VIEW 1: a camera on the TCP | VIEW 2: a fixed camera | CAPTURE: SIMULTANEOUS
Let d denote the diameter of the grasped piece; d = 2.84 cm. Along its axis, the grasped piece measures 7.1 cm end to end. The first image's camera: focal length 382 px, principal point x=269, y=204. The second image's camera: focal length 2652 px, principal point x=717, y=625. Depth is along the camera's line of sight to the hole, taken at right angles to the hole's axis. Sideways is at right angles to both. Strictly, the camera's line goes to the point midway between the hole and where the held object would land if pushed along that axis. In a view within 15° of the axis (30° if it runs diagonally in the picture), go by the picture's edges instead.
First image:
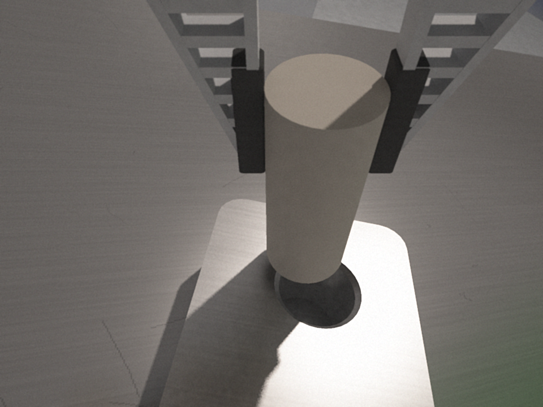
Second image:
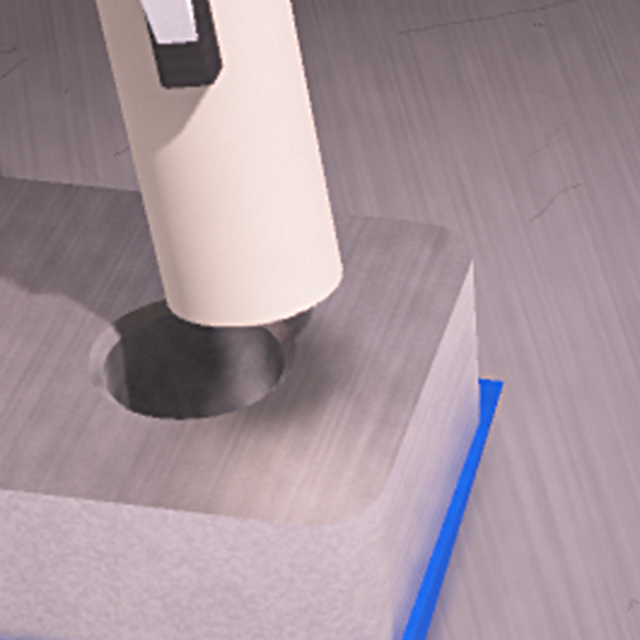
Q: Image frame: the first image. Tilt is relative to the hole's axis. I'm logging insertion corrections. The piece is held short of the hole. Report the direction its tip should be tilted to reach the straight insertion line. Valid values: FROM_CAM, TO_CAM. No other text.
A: TO_CAM

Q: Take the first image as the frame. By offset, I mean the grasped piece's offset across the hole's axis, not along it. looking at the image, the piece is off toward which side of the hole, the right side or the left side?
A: the left side

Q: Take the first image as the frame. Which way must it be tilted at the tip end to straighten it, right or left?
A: left

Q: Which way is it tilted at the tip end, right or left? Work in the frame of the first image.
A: right

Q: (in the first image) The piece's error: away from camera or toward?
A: Away from the camera.

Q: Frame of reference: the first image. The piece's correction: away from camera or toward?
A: Toward the camera.

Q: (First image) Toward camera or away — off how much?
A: 6.9 mm away from the camera.
